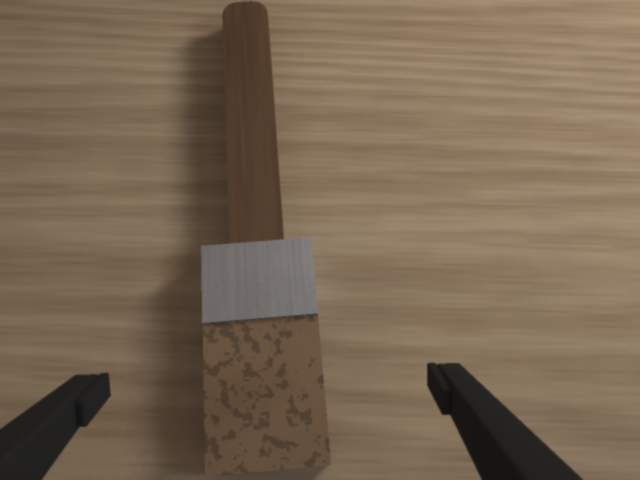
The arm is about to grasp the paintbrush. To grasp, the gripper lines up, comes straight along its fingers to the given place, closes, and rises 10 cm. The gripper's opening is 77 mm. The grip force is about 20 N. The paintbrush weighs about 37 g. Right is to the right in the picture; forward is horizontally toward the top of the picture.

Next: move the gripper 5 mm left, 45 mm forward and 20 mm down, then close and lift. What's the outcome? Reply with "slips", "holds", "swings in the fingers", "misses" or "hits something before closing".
misses

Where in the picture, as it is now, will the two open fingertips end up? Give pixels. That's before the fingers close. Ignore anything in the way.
(136, 240) and (388, 233)

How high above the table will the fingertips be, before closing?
28 mm

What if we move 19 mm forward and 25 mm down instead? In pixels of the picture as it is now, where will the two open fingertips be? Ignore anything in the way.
(147, 328) and (406, 320)
